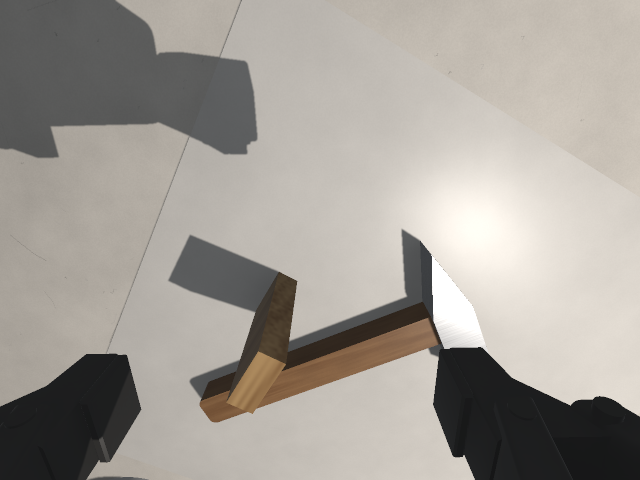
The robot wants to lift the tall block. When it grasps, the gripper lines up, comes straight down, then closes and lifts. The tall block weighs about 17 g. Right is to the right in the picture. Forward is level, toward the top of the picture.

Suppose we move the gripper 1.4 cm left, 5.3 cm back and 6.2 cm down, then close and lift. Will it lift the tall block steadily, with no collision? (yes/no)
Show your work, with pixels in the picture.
Open fingertips: (192, 375) and (349, 372)
Their height above the table: 6.0 cm
Way in: clear.
The fingers overlap it by 1.4 cm from their tips.
Width at the pads: 2.1 cm
Once gripped, the pads press on it head-on.
Weight: about 17 g
Center of mass: (267, 331), 0.8 cm horizontally from the middle of where it's gripped
The pads can hold that.
Answer: yes
